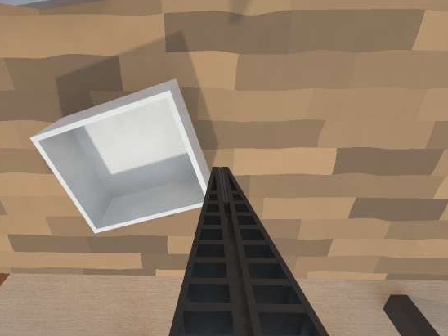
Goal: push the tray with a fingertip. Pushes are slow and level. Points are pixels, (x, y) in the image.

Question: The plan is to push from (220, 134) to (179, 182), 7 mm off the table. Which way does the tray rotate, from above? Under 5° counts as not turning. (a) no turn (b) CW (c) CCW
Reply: b
